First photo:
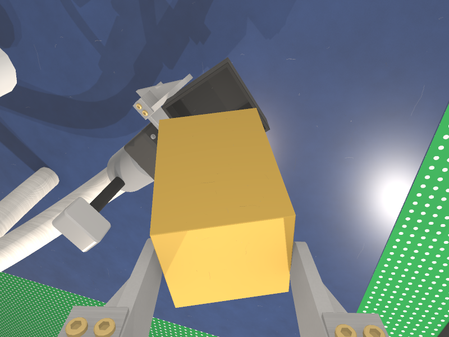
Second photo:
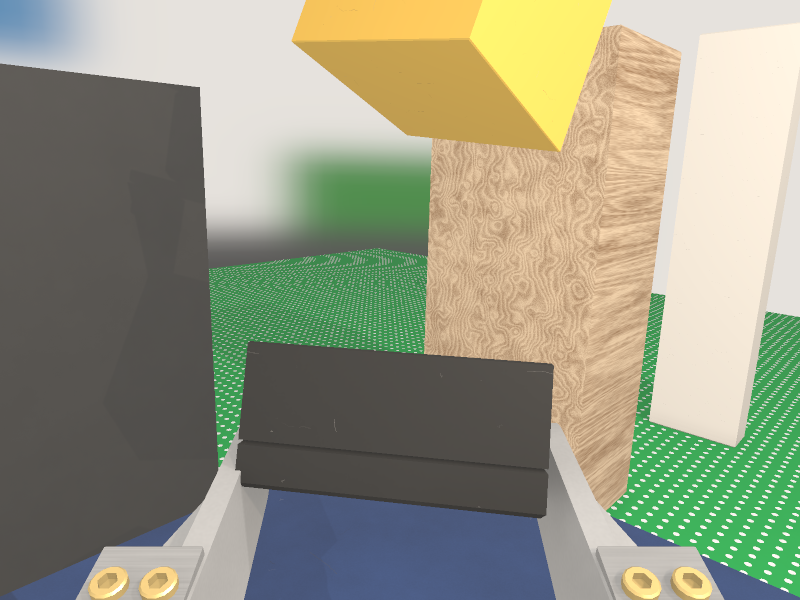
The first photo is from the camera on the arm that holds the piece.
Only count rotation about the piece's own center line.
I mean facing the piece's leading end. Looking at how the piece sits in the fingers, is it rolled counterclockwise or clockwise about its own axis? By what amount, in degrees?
clockwise, 5 degrees
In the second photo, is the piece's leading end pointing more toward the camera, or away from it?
toward
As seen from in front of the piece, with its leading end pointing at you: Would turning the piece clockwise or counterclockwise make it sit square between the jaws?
counterclockwise
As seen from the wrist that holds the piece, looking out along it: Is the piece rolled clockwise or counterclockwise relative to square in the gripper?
counterclockwise
